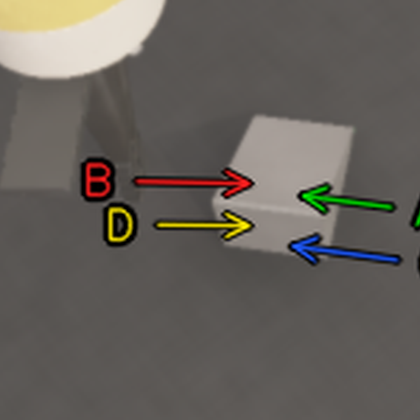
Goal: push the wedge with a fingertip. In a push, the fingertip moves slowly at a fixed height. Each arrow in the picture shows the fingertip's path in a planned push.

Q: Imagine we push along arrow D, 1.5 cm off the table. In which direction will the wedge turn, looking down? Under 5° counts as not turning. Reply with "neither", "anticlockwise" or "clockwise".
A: anticlockwise

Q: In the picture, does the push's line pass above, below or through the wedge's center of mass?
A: Below it

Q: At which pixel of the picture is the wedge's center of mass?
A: [283, 190]

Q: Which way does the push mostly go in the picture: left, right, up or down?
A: right

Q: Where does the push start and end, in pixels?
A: From [157, 224] to [248, 225]
